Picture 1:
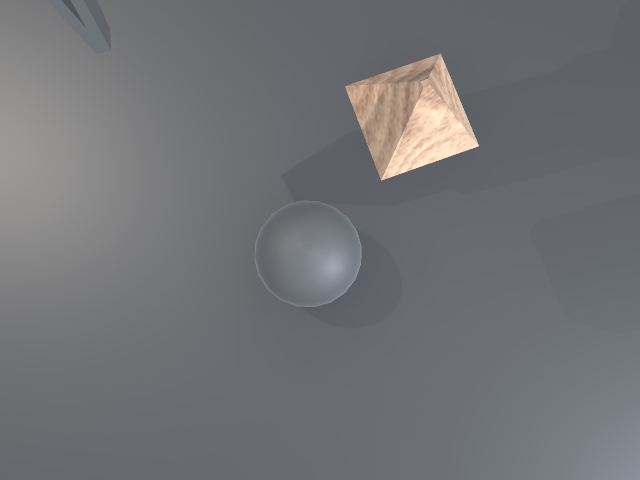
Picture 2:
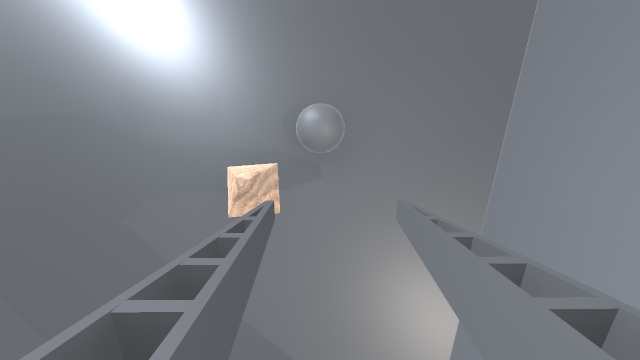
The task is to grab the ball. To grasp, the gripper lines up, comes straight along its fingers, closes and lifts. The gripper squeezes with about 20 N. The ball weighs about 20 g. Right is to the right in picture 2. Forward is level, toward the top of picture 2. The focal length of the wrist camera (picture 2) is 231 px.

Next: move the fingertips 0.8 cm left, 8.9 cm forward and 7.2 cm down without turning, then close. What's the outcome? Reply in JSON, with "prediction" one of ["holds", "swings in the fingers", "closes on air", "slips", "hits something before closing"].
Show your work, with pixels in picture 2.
Open fingertips: (282, 112) and (355, 112)
Their height above the table: 0.6 cm
Way in: clear.
The fingers overlap it by 4.0 cm from their tips.
Width at the pads: 3.7 cm
Once gripped, the pads press on it about 20° from head-on.
Weight: about 20 g
Center of mass: (320, 128)
The pads can hold that.
Answer: {"prediction": "holds"}
